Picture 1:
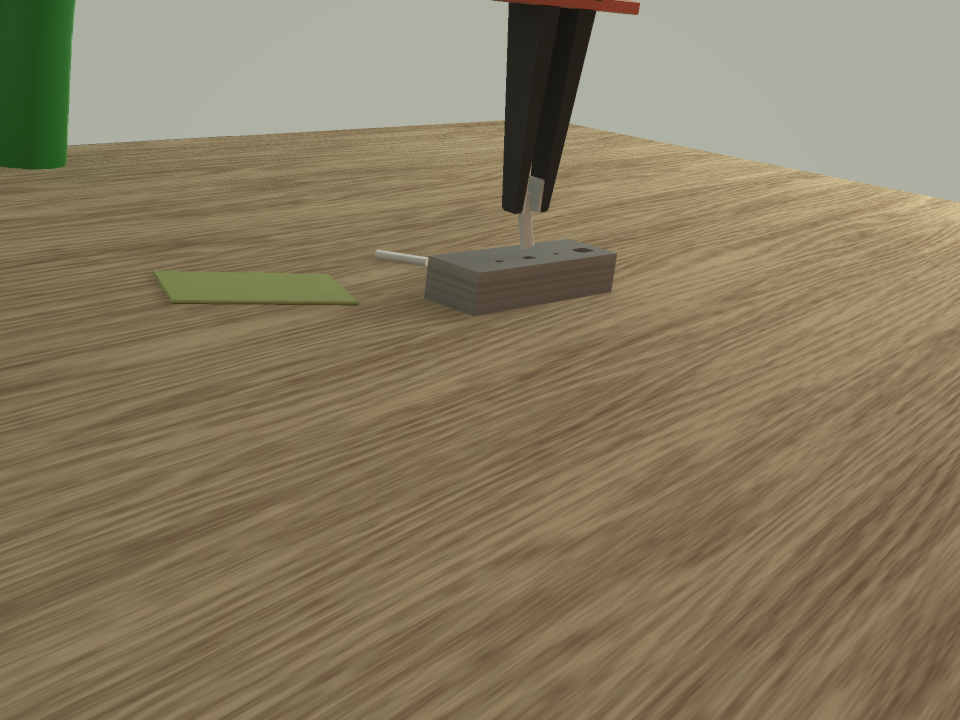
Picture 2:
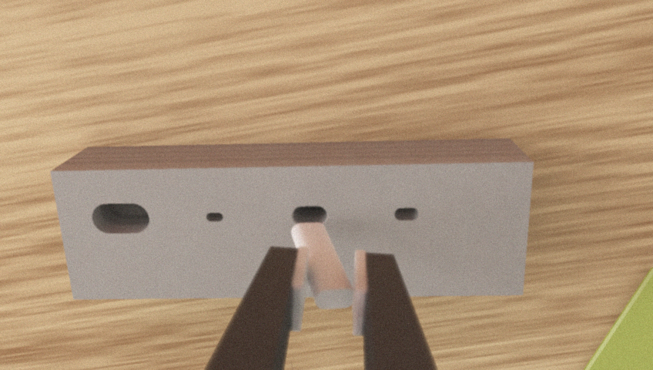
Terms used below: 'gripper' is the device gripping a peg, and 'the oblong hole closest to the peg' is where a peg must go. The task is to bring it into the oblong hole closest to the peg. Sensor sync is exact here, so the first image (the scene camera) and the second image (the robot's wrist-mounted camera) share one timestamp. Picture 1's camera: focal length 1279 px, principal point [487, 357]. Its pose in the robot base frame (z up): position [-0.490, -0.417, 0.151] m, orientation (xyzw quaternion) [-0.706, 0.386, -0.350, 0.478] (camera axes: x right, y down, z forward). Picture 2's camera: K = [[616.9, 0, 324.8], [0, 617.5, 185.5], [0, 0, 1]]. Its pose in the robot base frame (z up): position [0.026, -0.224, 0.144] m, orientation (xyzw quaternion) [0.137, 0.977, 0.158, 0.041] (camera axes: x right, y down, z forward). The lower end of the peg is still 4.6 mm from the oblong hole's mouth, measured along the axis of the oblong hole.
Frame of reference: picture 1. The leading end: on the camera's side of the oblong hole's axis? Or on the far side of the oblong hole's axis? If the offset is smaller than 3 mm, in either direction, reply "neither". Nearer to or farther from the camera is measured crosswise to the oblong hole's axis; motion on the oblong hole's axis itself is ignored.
neither

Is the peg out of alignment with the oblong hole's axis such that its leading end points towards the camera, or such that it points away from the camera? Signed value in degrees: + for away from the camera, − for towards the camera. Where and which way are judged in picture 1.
8

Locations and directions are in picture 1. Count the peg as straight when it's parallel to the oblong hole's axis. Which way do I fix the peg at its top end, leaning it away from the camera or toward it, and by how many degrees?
Away from the camera, 8°

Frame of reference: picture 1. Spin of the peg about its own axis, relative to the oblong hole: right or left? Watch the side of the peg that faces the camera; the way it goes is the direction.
Left

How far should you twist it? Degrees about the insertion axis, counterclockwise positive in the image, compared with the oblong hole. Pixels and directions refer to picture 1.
+5
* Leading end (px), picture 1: [527, 247]
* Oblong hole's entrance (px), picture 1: [528, 257]
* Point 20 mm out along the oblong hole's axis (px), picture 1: [534, 215]
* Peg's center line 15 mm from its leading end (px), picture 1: [524, 216]
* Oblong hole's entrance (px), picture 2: [309, 215]
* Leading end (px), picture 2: [308, 231]
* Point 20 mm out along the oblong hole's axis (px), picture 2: [303, 255]
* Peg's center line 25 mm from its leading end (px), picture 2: [334, 295]
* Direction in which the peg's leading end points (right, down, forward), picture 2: [-0.20, -0.38, 0.90]
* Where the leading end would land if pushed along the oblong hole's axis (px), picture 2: [309, 222]
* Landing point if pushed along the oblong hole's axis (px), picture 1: [526, 256]

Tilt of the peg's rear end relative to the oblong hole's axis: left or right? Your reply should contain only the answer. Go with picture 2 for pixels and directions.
Right

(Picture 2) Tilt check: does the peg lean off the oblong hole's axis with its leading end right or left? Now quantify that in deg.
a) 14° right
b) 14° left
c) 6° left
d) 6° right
b

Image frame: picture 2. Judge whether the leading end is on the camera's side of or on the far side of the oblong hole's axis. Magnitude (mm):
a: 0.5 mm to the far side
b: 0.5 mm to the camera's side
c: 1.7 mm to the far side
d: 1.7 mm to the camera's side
c

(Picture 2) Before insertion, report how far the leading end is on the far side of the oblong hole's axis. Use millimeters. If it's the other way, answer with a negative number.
1.7
